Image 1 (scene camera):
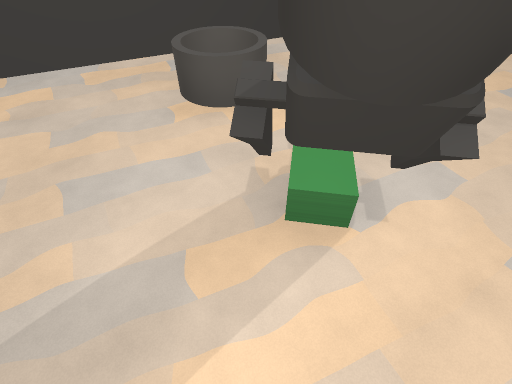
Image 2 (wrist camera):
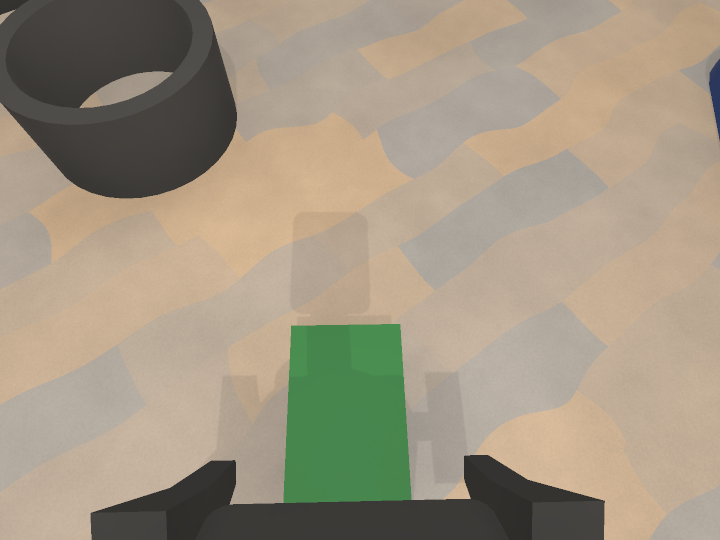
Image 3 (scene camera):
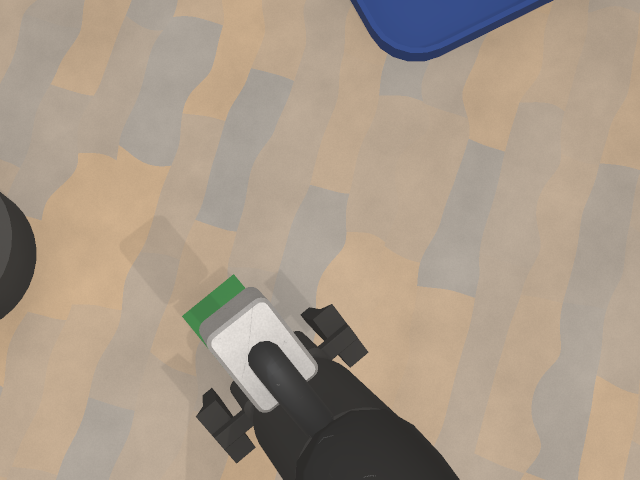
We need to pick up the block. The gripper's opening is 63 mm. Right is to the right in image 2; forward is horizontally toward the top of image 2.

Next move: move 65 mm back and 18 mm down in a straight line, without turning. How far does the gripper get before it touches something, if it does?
All the way
